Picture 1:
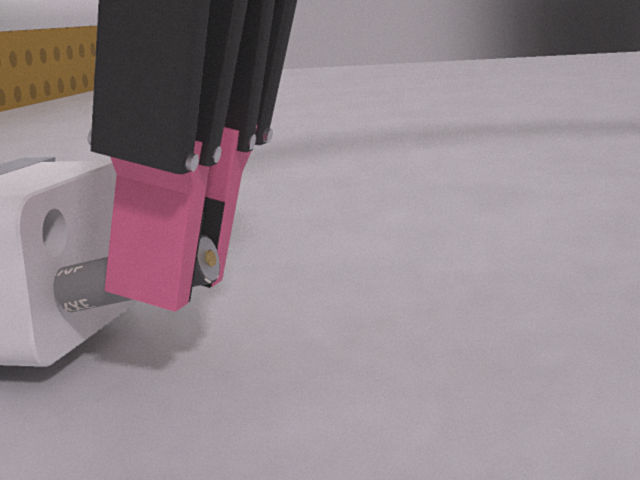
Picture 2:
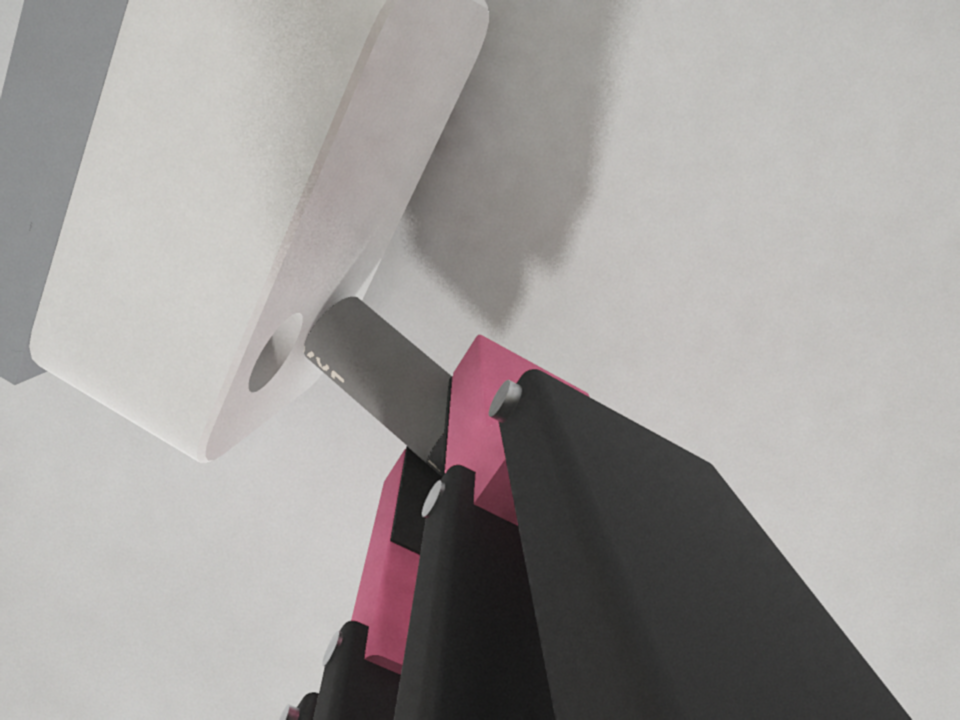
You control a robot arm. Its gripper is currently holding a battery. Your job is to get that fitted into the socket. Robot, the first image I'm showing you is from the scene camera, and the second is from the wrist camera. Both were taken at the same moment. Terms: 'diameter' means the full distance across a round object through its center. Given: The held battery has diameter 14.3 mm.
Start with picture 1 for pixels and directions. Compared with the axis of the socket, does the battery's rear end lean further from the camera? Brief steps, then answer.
If it were straight, the battery would be seen about 62° from end-on
It's seen about 54° from end-on
Its rear end leans 62 - 54 = 8° nearer to the camera, so its tip points further from the camera
=> No
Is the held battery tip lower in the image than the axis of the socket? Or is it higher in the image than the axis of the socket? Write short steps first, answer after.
Tip at [67, 289], socket at [54, 232]
Gap along the axis ≈ 1.7 mm
Pushed straight in, it lands at [62, 289]
Its miss has a component of 56.9 px toward the bottom of the picture
Scale that way ≈ 3.26 px/mm
Offset = 56.9 / 3.26 = 17.5 mm
=> Lower
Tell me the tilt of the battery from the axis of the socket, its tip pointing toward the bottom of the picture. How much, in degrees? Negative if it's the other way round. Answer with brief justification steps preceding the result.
Tip at [67, 289]
50 mm back along its center line: [208, 258]
If it were straight, that would be at [220, 291]
The difference has a component of 33.1 px toward the top of the picture
At about 3.41 px/mm, that's 33.1 / 3.41 = 9.7 mm
Its rear end leans asin(9.7 / 50) = 11° that way, so its tip points toward the bottom of the picture
=> 11
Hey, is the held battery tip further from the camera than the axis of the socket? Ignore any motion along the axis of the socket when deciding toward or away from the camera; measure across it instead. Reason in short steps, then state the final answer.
Picture 1: tip at [67, 289], socket at [54, 232]
Picture 2: tip at [331, 326], socket at [276, 352]
Let g be the gap along the axis, d the offset away from picture 1's camera, and s the offset downward in picture 1
s ≈ 17.5 mm
In picture 1 it looks 3.6 mm out along the axis: 0.87 g + 0.49 d - 0.02 s = 3.6
In picture 2 it looks -9.1 mm across the axis (down is positive): -0.97 d - 0.24 s = -9.1
Solving: g = 1.7 mm, d = 5.1 mm
=> Yes
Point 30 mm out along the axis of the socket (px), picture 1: [146, 232]
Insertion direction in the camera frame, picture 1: [-0.97, 0.00, 0.24]
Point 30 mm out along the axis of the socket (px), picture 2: [437, 448]
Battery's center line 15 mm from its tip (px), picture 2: [392, 378]
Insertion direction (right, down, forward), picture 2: [-0.86, -0.51, 0.04]
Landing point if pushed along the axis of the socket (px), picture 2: [323, 322]
